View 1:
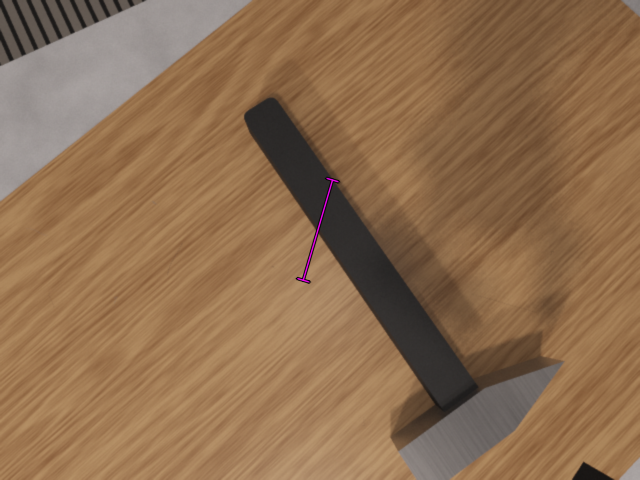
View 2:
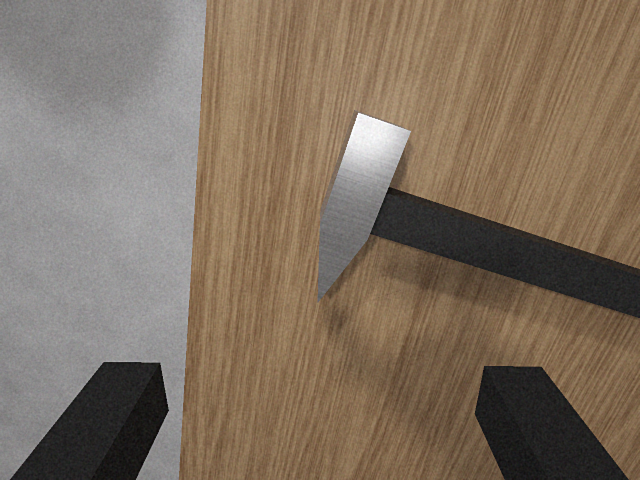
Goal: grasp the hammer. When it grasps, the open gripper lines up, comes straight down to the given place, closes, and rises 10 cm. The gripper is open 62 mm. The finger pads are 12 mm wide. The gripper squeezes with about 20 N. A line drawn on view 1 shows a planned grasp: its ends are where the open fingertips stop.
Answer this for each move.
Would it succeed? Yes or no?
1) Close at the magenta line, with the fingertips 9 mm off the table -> No
